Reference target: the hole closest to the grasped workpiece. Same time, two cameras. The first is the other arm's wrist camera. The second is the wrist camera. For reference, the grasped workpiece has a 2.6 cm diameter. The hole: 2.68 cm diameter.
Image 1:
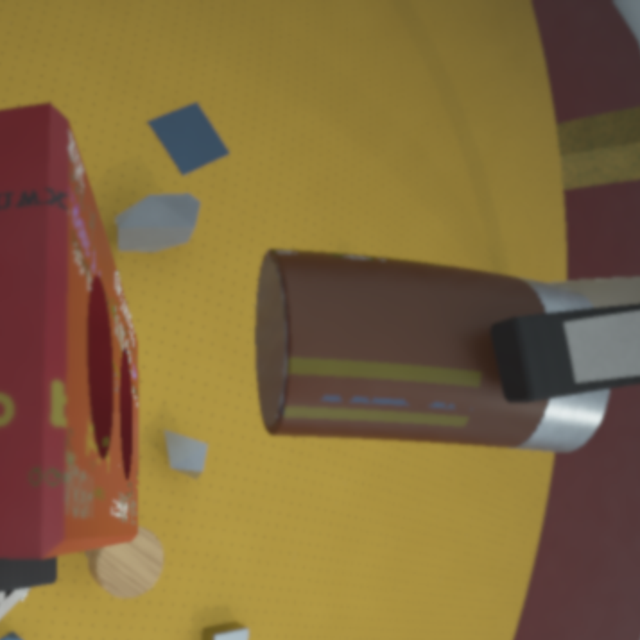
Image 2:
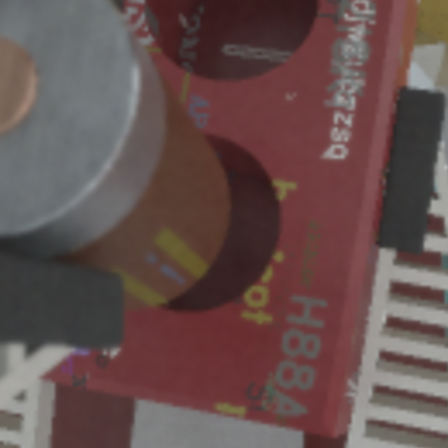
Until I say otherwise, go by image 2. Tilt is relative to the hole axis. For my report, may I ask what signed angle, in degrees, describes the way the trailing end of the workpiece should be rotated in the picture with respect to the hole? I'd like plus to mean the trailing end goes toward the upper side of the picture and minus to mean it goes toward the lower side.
-2°

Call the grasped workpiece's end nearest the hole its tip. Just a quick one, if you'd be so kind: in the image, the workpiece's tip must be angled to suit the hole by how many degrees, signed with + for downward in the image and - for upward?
-2°

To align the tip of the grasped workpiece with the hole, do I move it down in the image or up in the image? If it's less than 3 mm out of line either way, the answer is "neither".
neither

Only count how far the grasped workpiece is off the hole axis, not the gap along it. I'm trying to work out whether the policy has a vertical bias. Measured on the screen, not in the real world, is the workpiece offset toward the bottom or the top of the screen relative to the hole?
Bottom
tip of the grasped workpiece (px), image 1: [268, 342]
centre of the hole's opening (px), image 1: [102, 367]
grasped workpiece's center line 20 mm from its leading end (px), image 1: [401, 350]
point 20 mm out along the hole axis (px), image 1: [243, 366]
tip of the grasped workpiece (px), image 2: [129, 209]
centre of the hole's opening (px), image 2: [190, 221]
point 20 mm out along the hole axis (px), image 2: [160, 196]
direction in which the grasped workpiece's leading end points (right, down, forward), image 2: [0.26, 0.07, 0.96]
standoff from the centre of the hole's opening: 23.3 mm
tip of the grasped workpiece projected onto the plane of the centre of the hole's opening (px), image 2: [168, 236]
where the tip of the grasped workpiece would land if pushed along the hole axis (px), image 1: [99, 343]

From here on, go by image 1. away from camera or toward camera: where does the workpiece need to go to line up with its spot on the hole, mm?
away from camera, 1.7 mm

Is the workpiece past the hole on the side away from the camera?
No
